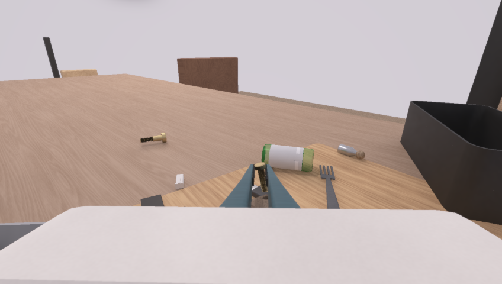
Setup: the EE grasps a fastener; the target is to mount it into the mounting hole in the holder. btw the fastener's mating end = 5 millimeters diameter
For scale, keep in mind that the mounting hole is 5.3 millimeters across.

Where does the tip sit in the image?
x=265, y=190
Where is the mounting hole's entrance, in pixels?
x=265, y=198
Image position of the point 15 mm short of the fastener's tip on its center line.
x=261, y=171
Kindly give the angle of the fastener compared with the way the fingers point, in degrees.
90
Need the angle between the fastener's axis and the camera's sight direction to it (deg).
67
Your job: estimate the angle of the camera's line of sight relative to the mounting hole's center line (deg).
65
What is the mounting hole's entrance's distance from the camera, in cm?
17.7 cm
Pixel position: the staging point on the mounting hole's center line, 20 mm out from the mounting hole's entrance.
x=264, y=171
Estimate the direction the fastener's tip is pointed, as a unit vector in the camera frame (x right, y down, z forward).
[0.21, 0.96, 0.20]
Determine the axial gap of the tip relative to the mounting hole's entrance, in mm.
3
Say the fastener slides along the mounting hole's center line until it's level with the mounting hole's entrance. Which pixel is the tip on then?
x=265, y=195
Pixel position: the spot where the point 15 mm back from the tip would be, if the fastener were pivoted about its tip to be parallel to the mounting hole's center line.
x=264, y=171
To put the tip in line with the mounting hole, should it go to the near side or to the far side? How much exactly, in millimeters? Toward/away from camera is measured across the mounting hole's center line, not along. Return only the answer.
5 mm to the near side
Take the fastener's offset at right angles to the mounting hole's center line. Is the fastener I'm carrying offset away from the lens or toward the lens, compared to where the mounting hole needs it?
It's offset away from the lens.
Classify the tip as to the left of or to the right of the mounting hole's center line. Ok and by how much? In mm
0 mm
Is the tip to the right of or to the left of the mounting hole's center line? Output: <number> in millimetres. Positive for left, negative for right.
0
